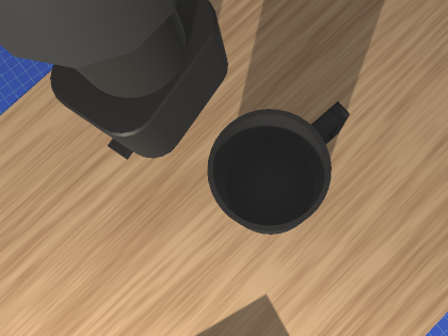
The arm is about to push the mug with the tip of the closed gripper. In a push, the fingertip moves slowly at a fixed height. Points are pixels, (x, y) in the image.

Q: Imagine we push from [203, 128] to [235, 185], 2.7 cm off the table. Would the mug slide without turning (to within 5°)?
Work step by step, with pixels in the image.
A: In the image, it goes mostly down.
The center of mass is at [276, 174].
The push's line passes left of the center of mass.
Pushing down, left of the center of mass, turns it counterclockwise.
Answer: No.
